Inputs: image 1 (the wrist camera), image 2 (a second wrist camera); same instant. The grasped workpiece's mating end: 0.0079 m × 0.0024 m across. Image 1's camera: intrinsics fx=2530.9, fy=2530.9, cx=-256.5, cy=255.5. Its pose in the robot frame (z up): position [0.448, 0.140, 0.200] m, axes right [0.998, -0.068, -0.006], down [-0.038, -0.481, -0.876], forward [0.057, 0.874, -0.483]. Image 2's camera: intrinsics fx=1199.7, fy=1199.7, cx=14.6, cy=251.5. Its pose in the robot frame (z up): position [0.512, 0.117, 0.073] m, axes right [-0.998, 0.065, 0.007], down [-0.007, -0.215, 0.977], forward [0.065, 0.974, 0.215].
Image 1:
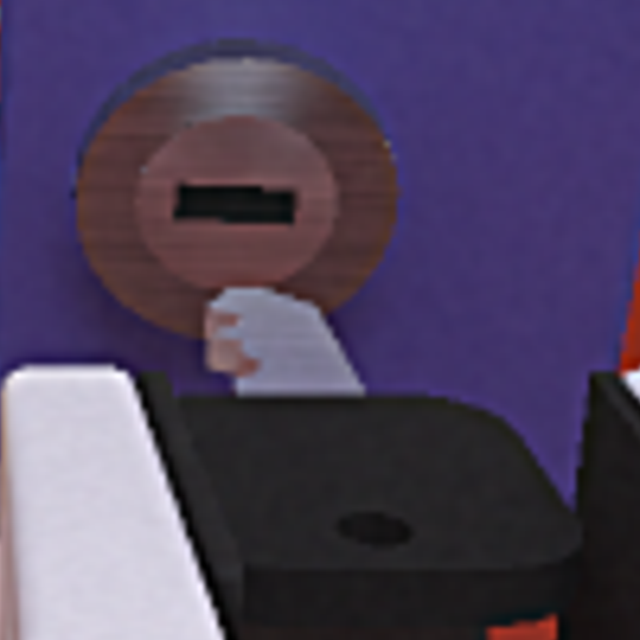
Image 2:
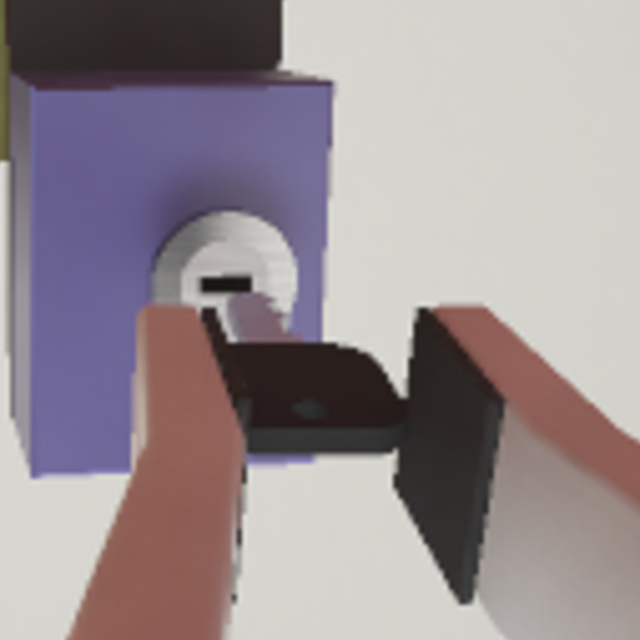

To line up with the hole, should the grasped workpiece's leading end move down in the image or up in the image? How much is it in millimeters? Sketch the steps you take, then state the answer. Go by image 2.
Tip at (251,299), hole at (225,285)
Gap along the axis ≈ 12.5 mm
Pushed straight in, it lands at (225,278)
Its miss has a component of 6.8 px up in the image
Scale that way ≈ 6.46 px/mm
Offset = 6.8 / 6.46 = 1.1 mm
Answer: down, 1.1 mm
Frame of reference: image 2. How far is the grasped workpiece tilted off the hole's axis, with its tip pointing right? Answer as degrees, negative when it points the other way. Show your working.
Tip at (251,299)
30 mm back along its center line: (298,399)
If it were straight, that would be at (329,363)
The difference has a component of 27.4 px left
At about 8.3 px/mm, that's 27.4 / 8.3 = 3.3 mm
Its back end leans asin(3.3 / 30) = 6° that way, so its tip points right
Answer: 6
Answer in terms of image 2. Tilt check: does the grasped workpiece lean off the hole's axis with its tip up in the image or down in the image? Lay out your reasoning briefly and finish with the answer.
Tip at (251,299)
30 mm back along its center line: (298,399)
If it were straight, that would be at (329,363)
The difference has a component of 35.4 px down in the image
At about 8.2 px/mm, that's 35.4 / 8.2 = 4.3 mm
Its back end leans asin(4.3 / 30) = 8° that way, so its tip points up in the image
Answer: up
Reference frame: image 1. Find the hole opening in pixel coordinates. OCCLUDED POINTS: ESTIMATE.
(235,204)
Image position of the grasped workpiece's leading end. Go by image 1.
(245,306)
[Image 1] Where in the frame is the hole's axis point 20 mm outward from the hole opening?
(254,350)
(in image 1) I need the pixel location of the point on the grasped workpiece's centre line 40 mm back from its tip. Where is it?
(391,595)
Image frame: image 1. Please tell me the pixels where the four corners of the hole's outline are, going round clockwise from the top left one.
(176,183), (298,188), (294,225), (173,219)
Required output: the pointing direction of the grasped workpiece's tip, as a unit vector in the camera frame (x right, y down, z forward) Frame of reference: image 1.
[0.00, -0.35, 0.94]
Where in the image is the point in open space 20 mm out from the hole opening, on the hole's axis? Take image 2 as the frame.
(267,320)
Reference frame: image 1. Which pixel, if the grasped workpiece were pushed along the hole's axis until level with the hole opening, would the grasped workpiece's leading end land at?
(234,217)
